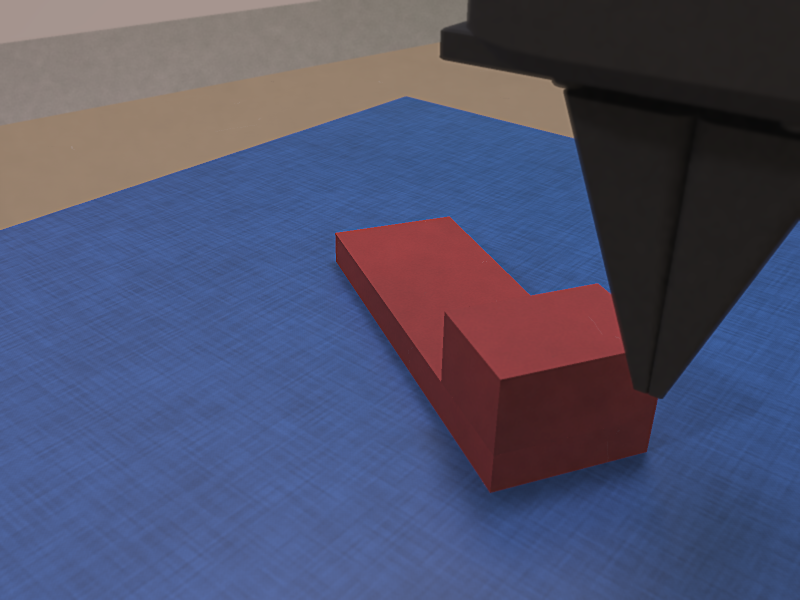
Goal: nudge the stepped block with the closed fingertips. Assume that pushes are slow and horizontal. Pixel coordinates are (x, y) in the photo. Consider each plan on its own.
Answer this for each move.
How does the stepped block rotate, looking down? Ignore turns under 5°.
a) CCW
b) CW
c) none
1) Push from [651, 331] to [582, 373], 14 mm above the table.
b
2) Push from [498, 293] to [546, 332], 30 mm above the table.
c
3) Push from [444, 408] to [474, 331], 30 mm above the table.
a
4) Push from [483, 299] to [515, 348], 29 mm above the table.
c
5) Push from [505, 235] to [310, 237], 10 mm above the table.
a
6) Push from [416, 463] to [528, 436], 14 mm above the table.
a
